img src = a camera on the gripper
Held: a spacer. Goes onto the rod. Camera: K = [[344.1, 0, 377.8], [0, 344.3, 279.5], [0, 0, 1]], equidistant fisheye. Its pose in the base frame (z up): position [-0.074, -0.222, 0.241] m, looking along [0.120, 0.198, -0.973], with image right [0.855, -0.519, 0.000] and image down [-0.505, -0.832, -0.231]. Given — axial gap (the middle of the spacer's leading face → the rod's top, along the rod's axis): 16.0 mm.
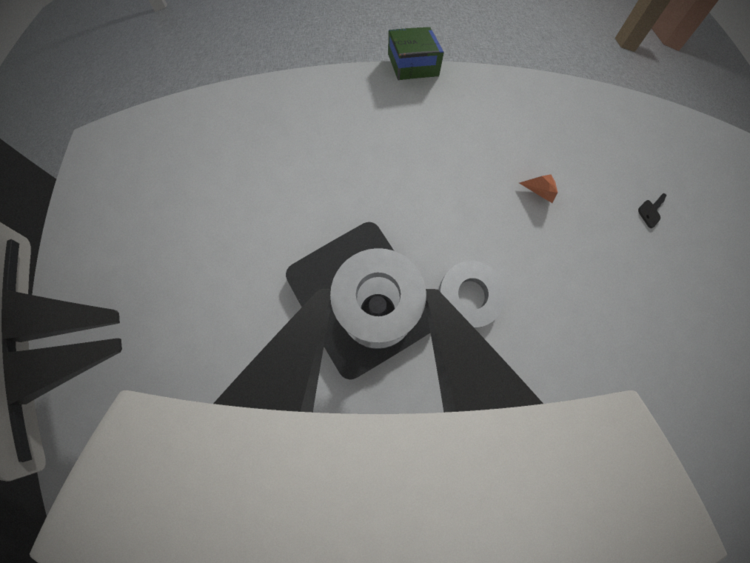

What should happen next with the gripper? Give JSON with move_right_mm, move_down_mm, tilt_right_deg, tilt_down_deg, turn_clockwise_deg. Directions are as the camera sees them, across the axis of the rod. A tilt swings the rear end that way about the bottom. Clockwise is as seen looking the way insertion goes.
{"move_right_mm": -0.3, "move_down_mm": 0.9, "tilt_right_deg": 0, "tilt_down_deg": 0, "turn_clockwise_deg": 0}
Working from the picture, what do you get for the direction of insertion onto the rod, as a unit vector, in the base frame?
[0.00, 0.00, -1.00]
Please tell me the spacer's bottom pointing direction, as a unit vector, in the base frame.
[0.00, -0.01, -1.00]
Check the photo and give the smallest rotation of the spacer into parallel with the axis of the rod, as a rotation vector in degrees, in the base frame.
[0, 0, 0]
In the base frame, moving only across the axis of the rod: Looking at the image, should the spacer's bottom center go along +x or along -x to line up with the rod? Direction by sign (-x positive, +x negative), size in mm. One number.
+0.7
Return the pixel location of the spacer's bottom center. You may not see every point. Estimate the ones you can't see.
(378,297)
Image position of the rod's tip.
(377,304)
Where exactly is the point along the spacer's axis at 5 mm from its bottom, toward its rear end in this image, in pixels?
(378,295)
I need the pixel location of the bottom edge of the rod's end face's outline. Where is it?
(377,313)
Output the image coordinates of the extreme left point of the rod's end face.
(368,304)
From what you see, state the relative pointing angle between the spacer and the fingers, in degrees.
42 deg
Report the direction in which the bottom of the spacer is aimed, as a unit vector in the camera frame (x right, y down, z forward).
[0.00, 0.24, 0.97]
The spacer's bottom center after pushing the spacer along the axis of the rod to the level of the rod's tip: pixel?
(378,303)
